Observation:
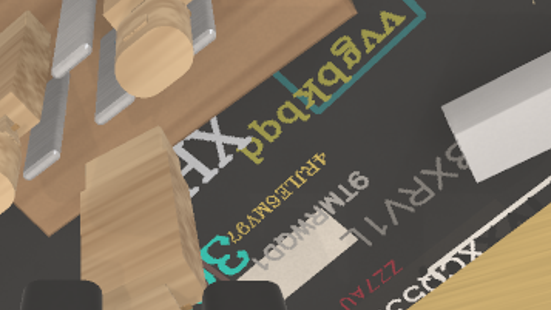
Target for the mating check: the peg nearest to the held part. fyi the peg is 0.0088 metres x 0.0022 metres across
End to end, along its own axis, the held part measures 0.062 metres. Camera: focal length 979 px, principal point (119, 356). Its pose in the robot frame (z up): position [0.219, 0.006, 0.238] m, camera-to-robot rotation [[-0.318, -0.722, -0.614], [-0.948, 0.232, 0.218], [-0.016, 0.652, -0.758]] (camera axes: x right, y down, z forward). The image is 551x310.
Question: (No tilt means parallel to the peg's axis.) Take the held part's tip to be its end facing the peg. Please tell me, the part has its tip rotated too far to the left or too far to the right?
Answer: Too far to the left.
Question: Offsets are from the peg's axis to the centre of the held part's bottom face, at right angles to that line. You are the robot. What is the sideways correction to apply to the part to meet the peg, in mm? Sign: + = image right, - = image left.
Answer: -3.2 mm
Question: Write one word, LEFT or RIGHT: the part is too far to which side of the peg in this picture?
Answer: RIGHT
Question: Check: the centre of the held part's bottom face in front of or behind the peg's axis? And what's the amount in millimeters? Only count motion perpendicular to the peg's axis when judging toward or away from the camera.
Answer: In front, 1.9 mm
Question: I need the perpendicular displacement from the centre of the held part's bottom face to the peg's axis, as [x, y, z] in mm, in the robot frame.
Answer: [-0.7, 3.7, 0.0]
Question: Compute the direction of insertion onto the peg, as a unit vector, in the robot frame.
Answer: [0.00, 0.00, -1.00]
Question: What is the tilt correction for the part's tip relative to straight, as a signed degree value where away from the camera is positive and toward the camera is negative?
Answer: -2°
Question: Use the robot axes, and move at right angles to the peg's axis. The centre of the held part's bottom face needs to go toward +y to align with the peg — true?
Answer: Yes
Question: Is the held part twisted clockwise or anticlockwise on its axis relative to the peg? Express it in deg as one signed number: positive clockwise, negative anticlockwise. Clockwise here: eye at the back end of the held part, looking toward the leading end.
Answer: 11
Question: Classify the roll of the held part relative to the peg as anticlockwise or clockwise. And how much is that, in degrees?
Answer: Clockwise, 11°
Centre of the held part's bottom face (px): (132, 161)
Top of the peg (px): (114, 110)
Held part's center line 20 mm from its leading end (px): (137, 225)
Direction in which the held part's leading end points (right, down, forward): [-0.03, -0.62, 0.78]
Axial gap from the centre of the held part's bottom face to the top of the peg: 21.9 mm
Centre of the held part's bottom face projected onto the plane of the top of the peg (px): (132, 100)
